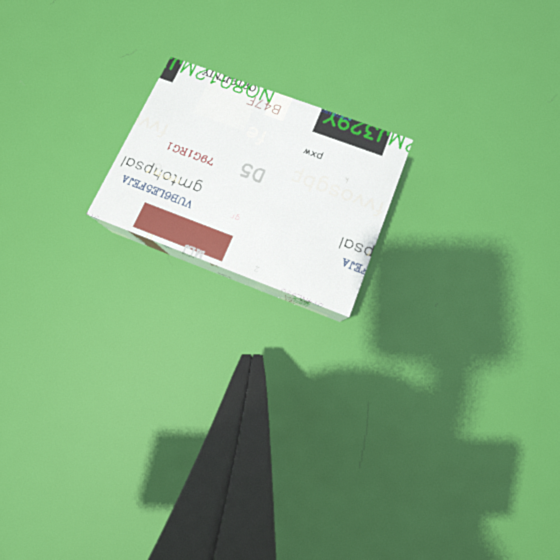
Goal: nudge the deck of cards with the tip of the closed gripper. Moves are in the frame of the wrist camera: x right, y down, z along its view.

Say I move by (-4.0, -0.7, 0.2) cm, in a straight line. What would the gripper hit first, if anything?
Nothing
